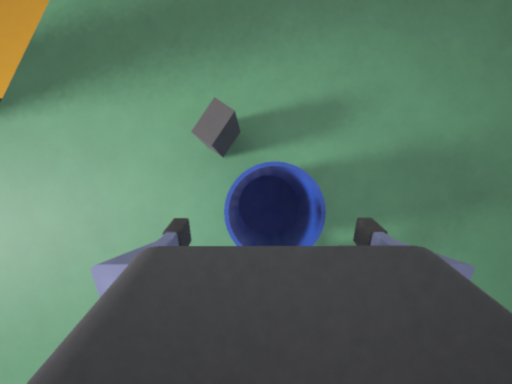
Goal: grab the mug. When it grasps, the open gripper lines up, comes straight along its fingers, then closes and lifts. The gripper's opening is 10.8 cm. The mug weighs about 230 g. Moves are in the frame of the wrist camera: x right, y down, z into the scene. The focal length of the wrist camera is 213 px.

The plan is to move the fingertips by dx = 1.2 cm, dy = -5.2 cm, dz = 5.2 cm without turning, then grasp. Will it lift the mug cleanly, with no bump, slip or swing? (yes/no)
no
